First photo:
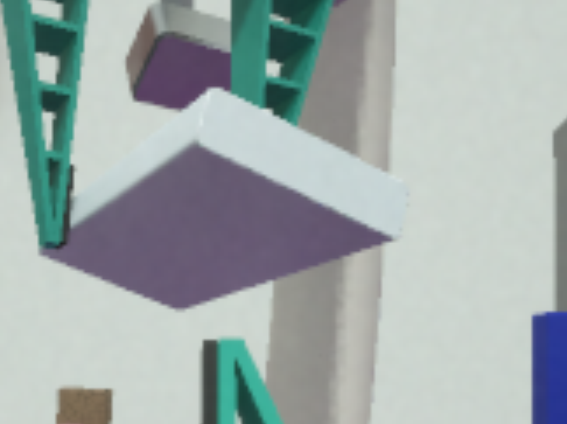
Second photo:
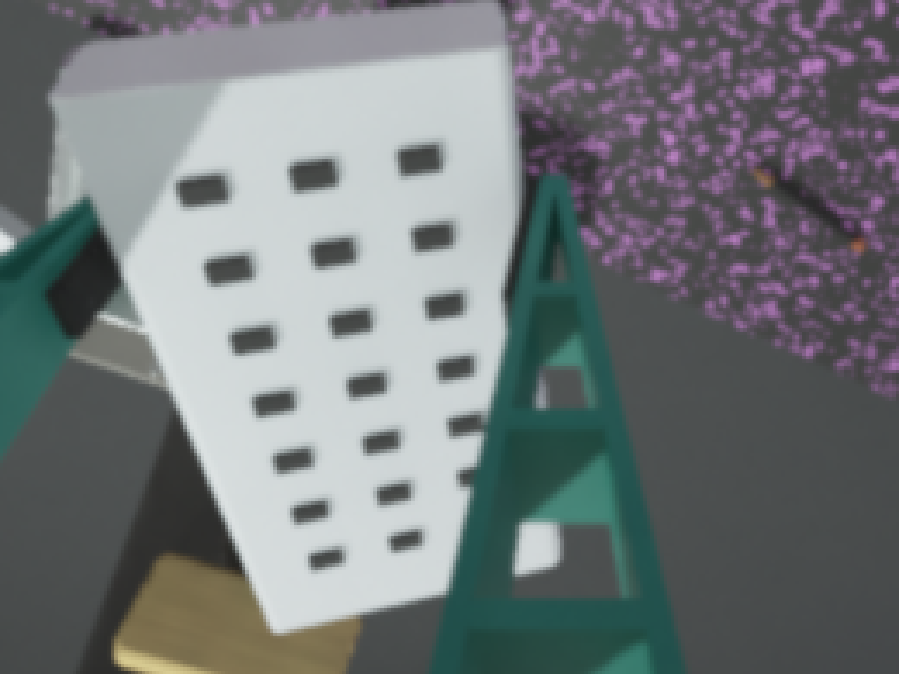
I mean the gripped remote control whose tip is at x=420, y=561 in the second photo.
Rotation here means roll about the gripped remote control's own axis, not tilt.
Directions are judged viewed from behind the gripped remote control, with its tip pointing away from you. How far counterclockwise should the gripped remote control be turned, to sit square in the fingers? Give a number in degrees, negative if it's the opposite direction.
-14
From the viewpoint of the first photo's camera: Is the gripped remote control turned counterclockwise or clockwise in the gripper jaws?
clockwise
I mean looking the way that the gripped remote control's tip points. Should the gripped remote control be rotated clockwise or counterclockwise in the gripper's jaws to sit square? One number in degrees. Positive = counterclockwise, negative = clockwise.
-14
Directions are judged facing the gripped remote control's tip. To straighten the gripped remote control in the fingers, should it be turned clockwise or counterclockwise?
counterclockwise
